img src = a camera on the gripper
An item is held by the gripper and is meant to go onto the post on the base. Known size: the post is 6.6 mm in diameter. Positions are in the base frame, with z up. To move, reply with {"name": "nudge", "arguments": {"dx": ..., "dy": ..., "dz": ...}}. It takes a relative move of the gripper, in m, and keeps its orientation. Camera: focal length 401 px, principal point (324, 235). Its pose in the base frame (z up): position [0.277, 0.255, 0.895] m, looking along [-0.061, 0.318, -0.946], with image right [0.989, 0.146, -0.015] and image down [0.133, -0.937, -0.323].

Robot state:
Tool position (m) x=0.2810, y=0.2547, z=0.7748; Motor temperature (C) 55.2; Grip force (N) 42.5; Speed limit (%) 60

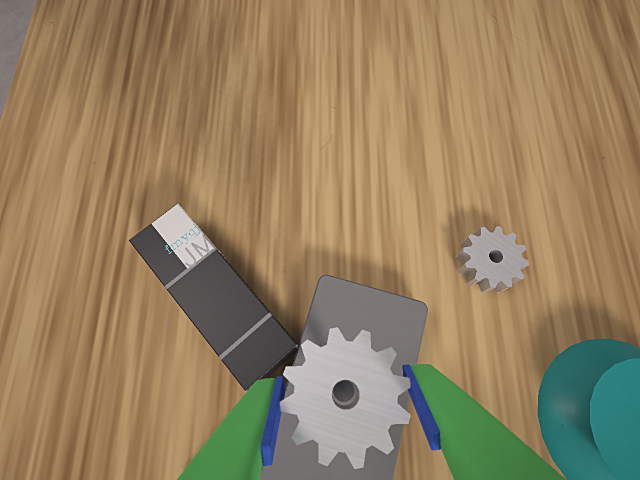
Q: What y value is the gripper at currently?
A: 0.2547
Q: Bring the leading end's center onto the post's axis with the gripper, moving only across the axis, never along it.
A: {"name": "nudge", "arguments": {"dx": 0.0002, "dy": 0.0001, "dz": 0.0000}}
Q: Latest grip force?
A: 42.5 N
